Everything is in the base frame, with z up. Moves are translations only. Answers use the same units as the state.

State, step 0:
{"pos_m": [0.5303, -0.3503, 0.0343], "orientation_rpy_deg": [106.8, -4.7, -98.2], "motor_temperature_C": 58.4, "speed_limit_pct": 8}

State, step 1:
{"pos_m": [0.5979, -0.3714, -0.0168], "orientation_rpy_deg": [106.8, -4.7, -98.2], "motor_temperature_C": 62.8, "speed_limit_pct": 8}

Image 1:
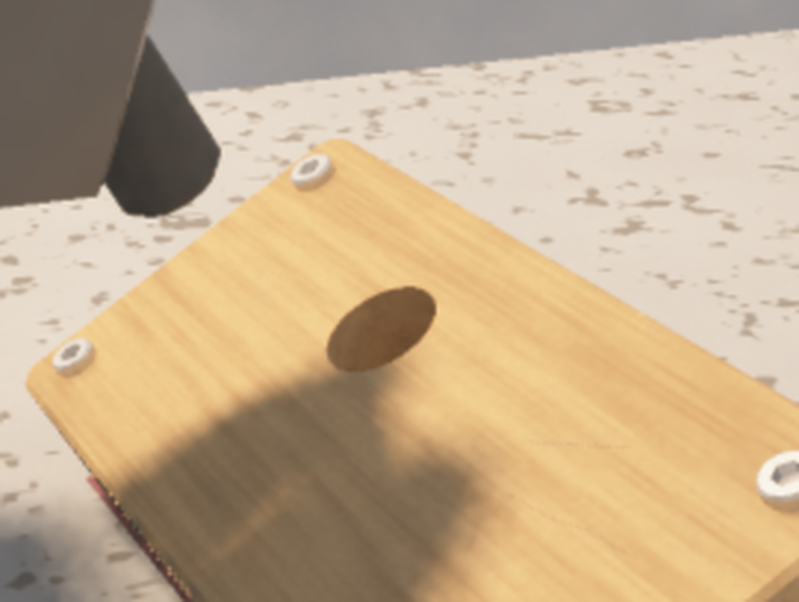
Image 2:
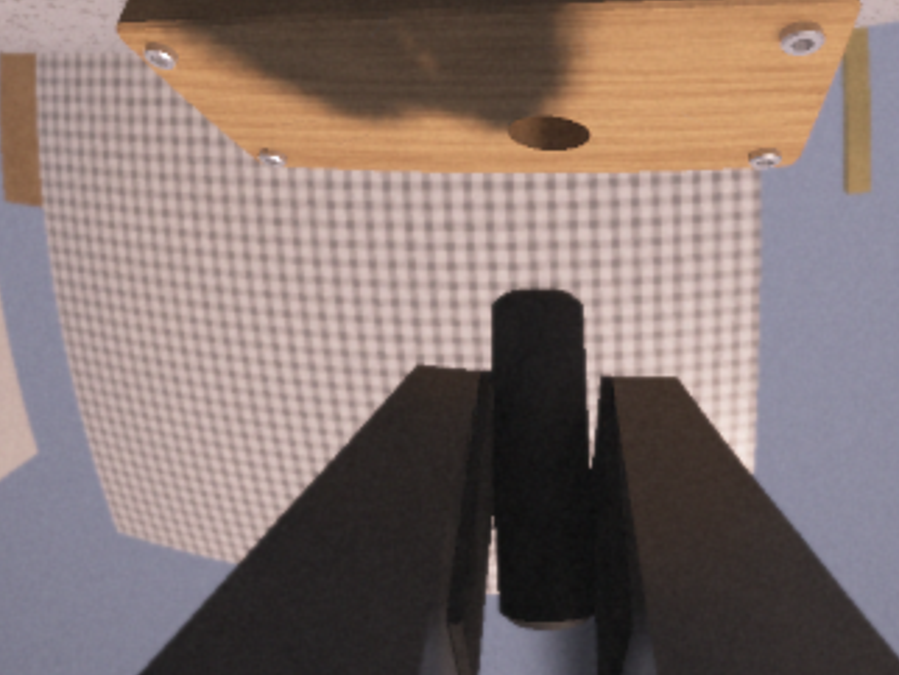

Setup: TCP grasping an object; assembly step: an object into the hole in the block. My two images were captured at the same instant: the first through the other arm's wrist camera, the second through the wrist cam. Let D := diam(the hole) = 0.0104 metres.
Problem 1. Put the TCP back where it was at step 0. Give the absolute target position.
[0.5303, -0.3503, 0.0343]
